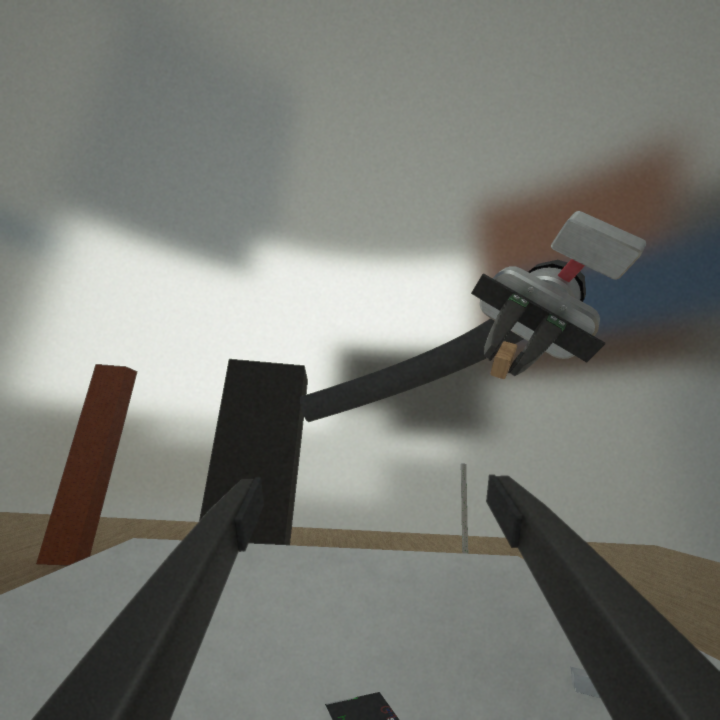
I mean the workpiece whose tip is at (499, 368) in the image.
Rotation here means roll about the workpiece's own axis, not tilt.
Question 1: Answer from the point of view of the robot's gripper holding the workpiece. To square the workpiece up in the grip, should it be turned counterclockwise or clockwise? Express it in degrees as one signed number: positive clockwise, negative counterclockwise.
-17.7

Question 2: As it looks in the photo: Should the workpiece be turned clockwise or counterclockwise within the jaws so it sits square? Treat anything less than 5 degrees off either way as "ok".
Clockwise

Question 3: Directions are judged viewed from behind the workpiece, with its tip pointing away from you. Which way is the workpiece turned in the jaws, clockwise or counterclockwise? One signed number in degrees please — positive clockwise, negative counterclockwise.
17.7

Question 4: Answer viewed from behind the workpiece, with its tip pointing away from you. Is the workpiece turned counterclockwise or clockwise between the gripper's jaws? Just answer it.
Clockwise
